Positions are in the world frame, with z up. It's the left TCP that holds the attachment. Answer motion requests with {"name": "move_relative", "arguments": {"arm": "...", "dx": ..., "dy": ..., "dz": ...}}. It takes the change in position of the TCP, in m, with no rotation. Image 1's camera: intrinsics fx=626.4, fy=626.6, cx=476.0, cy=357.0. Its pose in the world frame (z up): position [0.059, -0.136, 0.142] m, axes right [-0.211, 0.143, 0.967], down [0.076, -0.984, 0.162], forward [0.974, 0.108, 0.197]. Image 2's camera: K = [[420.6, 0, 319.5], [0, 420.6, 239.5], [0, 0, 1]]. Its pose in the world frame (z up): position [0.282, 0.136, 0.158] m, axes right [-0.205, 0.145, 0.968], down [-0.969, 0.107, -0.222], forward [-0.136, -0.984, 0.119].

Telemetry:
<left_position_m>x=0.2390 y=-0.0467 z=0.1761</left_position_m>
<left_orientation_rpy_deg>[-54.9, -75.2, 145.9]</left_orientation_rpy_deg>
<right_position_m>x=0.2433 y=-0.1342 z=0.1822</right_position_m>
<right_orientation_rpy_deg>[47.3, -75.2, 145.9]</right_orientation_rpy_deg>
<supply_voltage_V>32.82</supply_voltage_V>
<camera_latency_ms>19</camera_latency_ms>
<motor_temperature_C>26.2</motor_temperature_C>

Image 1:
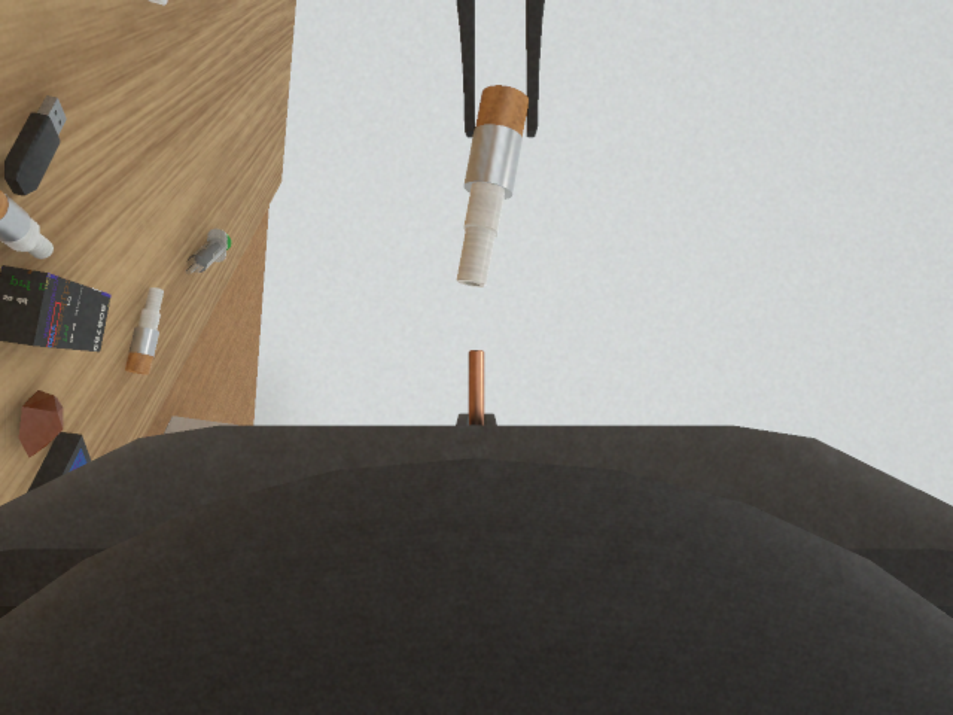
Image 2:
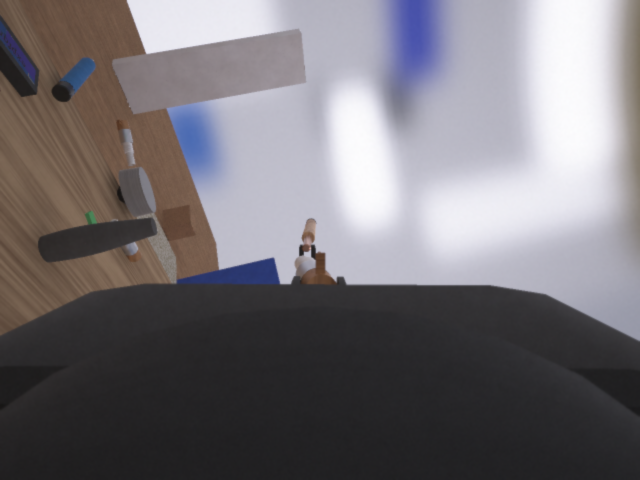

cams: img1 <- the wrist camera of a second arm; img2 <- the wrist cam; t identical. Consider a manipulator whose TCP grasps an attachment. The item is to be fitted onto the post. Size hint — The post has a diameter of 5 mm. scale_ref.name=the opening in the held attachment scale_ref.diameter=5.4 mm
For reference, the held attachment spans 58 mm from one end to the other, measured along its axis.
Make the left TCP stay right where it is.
{"name": "move_relative", "arguments": {"arm": "left", "dx": 0.0000, "dy": 0.0000, "dz": 0.0000}}

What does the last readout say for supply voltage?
32.82 V
